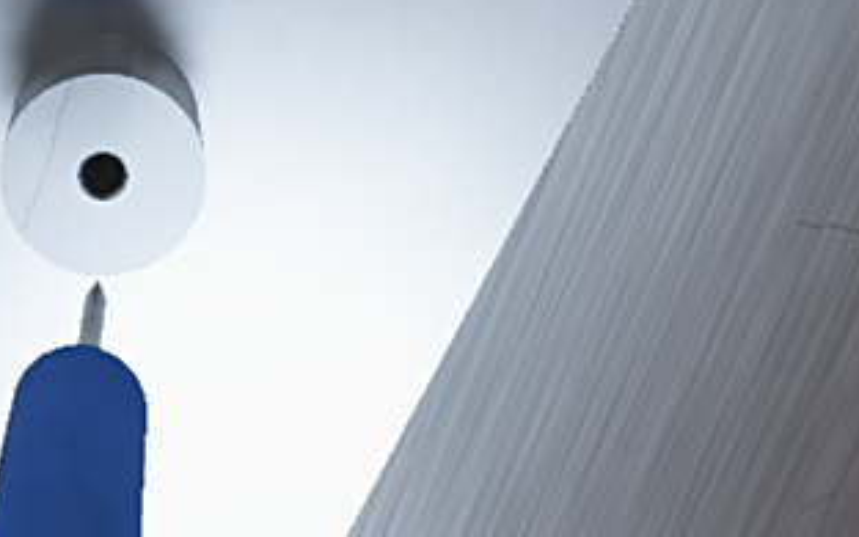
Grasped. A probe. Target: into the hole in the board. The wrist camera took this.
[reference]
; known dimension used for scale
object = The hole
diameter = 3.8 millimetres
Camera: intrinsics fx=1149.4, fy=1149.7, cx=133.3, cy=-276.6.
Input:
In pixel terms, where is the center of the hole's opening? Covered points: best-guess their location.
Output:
(103, 176)
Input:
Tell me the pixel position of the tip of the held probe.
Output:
(98, 280)
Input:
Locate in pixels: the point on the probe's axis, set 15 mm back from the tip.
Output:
(80, 404)
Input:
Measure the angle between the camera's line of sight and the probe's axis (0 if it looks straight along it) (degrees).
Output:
30
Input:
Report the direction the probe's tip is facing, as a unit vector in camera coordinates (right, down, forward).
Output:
[0.05, -0.07, 1.00]
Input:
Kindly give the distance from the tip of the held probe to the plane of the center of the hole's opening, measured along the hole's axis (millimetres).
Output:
7.6
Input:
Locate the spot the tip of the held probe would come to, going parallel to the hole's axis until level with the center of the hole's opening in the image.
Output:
(101, 232)
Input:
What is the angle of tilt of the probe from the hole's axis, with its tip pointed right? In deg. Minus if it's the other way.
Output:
+3
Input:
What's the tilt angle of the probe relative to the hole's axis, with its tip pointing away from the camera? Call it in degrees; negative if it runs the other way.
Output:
0
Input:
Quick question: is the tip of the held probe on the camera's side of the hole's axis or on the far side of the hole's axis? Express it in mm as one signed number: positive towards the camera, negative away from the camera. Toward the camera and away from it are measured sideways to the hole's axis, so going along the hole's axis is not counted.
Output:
-5.0
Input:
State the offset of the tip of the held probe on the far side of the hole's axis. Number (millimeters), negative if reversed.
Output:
+5.0
